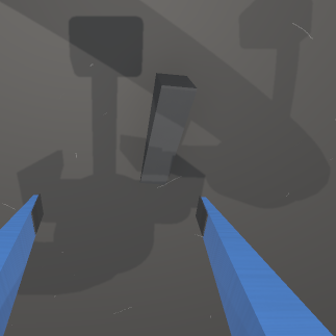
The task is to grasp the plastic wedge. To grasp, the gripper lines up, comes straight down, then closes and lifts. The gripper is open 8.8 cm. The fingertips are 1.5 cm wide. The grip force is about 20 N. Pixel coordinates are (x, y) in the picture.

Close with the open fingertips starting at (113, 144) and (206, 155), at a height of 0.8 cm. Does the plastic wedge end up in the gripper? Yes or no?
Yes
